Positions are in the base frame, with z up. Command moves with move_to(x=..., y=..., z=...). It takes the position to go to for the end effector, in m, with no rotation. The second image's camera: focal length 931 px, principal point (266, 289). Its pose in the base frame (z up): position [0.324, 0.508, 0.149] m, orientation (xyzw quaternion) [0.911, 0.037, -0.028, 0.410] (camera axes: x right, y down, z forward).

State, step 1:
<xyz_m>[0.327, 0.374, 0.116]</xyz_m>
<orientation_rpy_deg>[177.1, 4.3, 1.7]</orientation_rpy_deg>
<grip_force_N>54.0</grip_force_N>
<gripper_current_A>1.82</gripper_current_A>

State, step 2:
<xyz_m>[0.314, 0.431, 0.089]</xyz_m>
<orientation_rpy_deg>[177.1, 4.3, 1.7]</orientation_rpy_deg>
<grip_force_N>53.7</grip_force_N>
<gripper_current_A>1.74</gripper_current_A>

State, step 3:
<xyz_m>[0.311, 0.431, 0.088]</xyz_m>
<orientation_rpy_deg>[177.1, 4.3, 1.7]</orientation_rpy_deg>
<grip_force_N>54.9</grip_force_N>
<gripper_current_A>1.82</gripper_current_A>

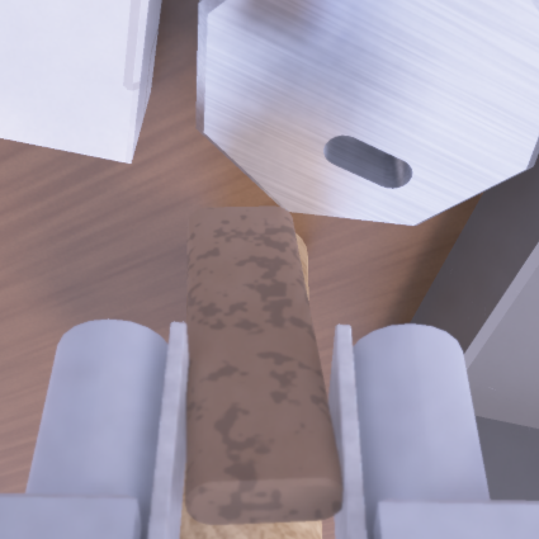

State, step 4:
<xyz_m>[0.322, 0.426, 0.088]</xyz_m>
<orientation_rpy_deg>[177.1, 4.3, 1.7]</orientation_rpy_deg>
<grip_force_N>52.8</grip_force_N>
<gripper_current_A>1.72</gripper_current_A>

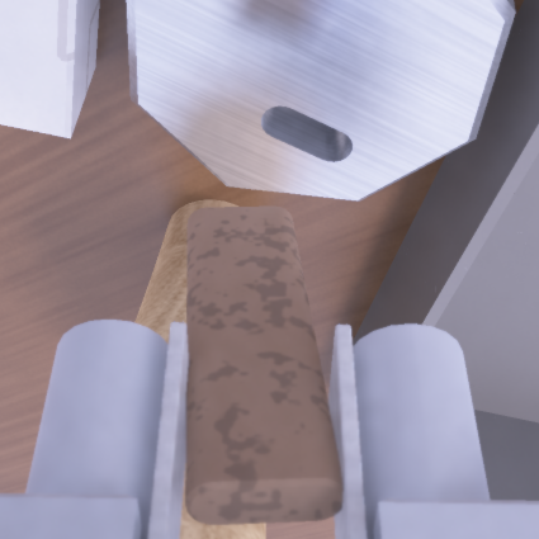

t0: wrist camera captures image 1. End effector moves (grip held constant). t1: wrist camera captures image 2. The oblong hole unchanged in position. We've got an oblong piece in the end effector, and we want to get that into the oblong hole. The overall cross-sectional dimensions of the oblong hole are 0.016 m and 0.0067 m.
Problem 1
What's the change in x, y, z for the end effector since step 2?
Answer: [0.008, -0.005, -0.001]
